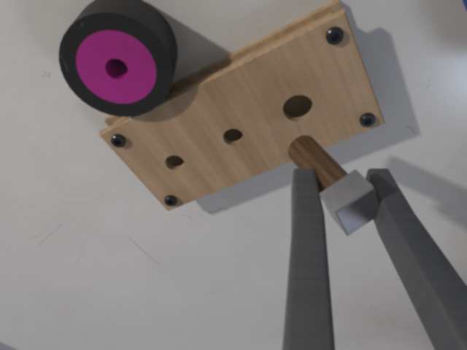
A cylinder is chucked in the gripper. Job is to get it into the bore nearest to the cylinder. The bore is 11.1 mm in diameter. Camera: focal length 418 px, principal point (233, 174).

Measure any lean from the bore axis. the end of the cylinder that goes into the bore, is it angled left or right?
left

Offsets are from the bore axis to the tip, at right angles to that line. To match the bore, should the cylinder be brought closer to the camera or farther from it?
Closer

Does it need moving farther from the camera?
No.

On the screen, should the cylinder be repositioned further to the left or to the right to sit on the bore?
It should be repositioned further to the right.

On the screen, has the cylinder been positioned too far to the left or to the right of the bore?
It has been positioned too far to the left.
